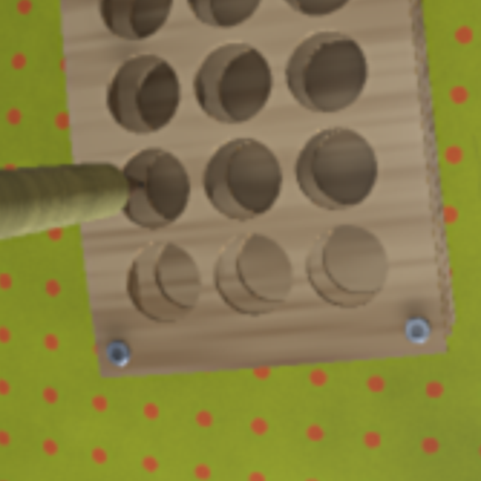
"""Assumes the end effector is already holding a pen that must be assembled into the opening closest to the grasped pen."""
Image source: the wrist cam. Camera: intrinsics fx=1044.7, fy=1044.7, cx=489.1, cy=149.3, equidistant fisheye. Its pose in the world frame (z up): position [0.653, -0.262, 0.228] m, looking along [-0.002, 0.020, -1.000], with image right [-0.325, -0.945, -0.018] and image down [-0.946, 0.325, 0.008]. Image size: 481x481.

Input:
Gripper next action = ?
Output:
It's lined up and straight, so slide it straight in.

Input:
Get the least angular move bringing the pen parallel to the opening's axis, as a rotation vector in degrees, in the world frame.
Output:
[0, 0, 0]

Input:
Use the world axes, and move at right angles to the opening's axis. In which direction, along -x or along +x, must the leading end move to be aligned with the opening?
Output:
-x

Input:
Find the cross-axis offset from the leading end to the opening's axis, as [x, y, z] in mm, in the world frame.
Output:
[-1.0, 0.3, 0.0]

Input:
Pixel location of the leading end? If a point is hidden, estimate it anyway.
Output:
[141, 184]

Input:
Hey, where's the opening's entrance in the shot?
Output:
[152, 188]

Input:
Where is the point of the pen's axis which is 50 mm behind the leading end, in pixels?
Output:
[39, 198]

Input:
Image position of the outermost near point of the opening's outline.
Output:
[189, 183]

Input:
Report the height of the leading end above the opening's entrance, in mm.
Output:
6 mm

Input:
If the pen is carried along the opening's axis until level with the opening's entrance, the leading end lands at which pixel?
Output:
[151, 183]
